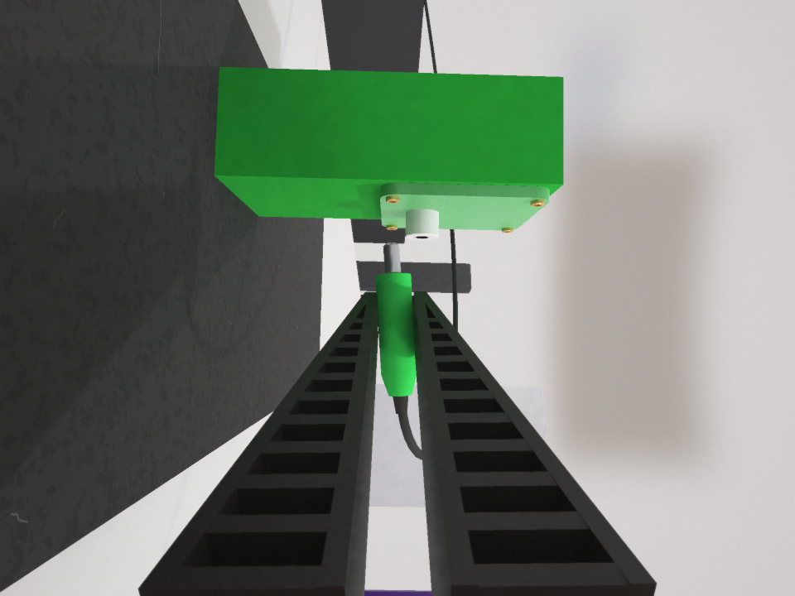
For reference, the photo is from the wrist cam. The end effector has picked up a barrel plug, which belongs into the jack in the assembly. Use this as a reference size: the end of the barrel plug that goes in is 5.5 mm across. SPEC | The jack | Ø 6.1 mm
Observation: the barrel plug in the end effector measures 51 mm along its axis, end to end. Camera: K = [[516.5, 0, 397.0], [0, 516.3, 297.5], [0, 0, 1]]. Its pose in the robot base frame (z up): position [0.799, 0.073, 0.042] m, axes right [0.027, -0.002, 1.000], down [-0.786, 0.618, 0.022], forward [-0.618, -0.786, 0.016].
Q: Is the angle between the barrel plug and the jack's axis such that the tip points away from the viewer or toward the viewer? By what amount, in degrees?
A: 0°
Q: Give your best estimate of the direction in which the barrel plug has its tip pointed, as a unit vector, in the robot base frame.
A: [0.73, -0.67, -0.08]
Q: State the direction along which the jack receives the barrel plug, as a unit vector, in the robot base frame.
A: [0.74, -0.67, 0.00]
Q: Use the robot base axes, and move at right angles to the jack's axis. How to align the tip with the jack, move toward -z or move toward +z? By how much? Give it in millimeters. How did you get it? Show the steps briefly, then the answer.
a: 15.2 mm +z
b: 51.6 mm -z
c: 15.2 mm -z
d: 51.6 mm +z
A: Move to the right ≈ 12.3 mm, along [0.02, 0.03, 1.00]
Move away from the viewer ≈ 71.8 mm, along [-0.67, -0.74, 0.04]
z: 12.3 × 1.0 + 71.8 × 0.04 = 15.2 mm
Answer: a
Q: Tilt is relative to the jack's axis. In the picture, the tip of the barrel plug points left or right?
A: left
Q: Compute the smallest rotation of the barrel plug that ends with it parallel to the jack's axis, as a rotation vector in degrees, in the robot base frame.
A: [-3, -4, 0]
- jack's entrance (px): x=421, y=237
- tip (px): x=391, y=243
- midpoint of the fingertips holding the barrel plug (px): x=395, y=314
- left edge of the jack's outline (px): x=415, y=237
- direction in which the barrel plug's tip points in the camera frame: [-0.06, -1.00, 0.08]
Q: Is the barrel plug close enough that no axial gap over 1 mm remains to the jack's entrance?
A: no
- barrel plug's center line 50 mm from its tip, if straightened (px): x=387, y=391
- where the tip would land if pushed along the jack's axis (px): x=392, y=197
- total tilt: 5°
